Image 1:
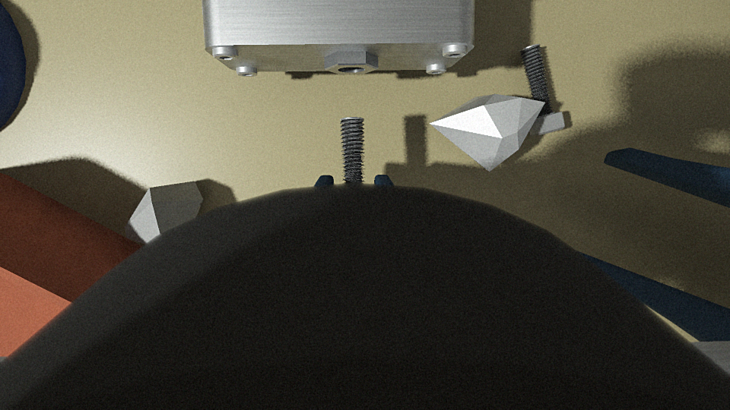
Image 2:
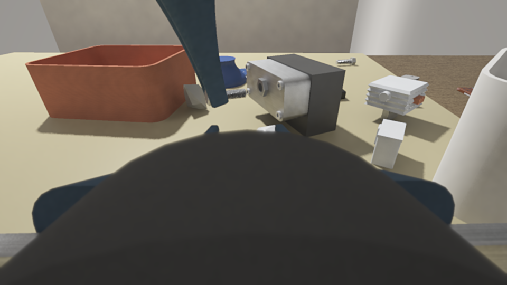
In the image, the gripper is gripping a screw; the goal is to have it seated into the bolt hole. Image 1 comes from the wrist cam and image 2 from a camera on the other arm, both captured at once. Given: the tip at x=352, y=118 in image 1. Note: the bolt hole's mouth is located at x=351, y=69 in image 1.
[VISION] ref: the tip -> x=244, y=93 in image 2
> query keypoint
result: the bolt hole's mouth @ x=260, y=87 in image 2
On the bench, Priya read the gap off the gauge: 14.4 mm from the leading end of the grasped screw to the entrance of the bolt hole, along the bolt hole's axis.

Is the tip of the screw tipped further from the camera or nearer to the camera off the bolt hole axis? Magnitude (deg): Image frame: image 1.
Further, 3 deg
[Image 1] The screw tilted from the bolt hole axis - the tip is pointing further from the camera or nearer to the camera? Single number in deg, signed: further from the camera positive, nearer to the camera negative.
3
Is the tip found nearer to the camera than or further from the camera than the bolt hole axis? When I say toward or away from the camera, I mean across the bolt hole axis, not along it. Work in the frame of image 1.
Further
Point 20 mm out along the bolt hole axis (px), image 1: x=353, y=136
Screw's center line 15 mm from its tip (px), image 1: x=353, y=166
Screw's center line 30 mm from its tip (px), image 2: x=210, y=96
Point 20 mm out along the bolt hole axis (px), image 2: x=238, y=90
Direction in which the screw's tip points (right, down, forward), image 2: [0.92, -0.18, 0.36]
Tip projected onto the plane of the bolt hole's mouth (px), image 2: x=260, y=90
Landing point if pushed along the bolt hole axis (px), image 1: x=350, y=71
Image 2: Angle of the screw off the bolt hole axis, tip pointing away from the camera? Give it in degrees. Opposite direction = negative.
1
